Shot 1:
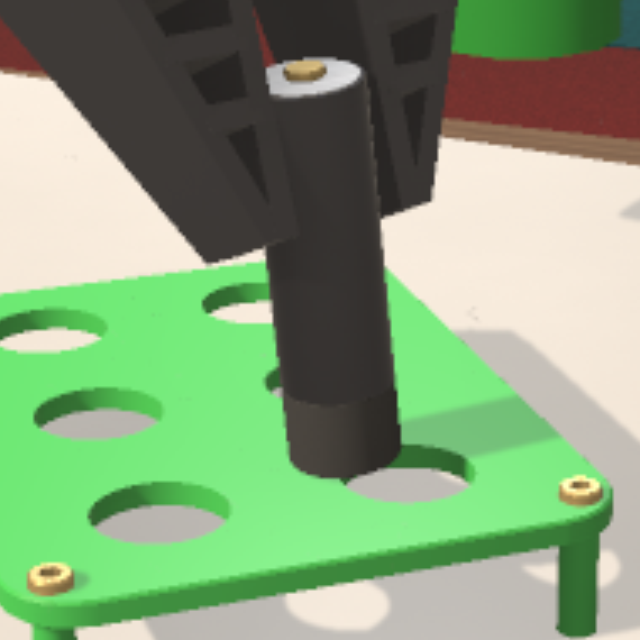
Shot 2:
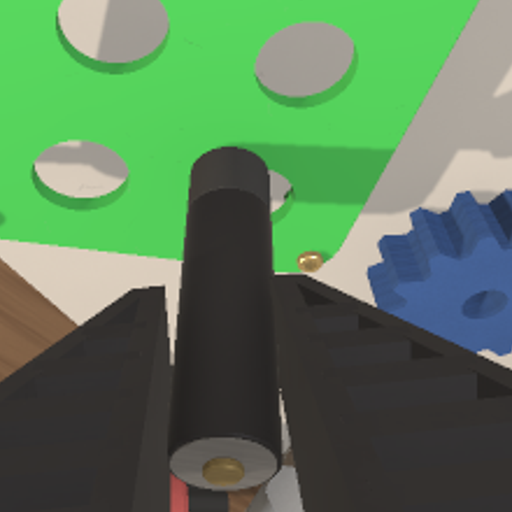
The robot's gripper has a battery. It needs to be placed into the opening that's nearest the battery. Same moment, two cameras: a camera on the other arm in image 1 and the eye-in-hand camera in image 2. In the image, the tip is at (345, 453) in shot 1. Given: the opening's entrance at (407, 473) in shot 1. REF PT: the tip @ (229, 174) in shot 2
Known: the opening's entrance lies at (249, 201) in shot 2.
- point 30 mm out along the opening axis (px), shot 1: (406, 245)
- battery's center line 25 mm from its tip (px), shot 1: (326, 272)
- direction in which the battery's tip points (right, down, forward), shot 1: [0.08, 0.90, 0.42]
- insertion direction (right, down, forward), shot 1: [0.00, 0.93, 0.37]
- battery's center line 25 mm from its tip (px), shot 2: (227, 290)
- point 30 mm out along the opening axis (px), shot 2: (270, 344)
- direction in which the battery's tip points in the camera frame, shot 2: [0.01, -0.58, 0.81]
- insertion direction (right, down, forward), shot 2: [-0.09, -0.58, 0.81]
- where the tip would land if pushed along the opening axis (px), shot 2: (229, 171)
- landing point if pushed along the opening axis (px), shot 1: (345, 459)
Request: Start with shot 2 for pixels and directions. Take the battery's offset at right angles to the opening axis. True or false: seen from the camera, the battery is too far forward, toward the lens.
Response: True
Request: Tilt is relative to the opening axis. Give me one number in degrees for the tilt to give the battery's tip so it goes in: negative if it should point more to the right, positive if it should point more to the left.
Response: +6°
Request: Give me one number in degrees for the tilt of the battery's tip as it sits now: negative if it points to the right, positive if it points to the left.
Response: -6°
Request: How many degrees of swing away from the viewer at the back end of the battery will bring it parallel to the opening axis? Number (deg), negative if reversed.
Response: +1
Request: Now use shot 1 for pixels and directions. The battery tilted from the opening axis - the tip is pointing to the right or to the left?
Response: right
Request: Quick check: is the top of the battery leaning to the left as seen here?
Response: Yes.
